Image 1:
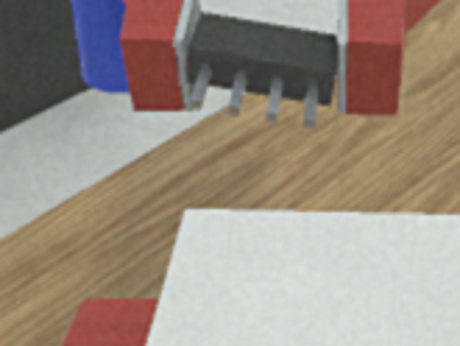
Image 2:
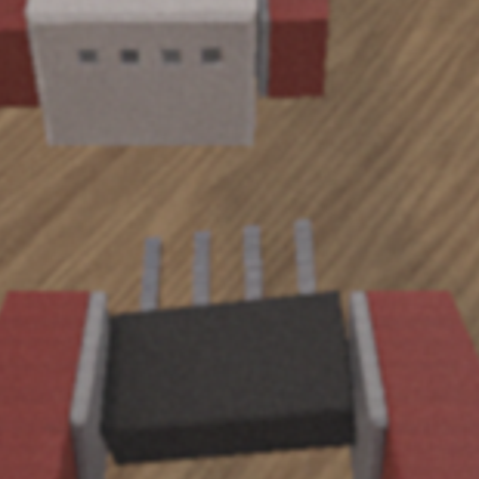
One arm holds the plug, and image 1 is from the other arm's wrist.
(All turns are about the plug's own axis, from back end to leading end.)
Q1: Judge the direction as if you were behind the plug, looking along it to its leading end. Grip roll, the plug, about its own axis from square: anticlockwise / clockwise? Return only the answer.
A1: Anticlockwise
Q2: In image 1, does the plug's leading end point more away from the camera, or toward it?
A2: Toward
